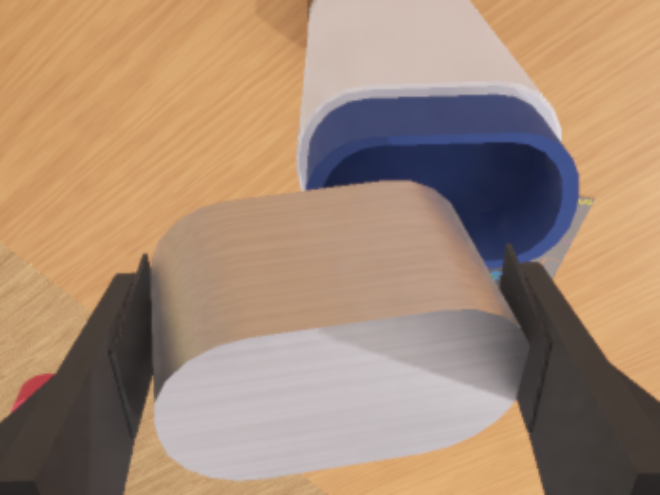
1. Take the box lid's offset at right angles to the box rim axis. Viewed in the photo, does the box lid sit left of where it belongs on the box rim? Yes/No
Yes
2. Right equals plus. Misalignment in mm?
-21.5 mm
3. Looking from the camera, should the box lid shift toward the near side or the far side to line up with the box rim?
Near side
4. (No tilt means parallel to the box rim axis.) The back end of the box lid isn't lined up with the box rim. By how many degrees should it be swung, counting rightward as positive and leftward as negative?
-10°
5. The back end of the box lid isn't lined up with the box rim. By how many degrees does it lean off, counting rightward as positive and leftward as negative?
+10°
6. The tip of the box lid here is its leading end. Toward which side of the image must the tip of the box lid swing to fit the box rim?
Right
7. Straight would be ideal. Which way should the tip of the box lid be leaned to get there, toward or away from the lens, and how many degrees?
Away from the lens, 11°
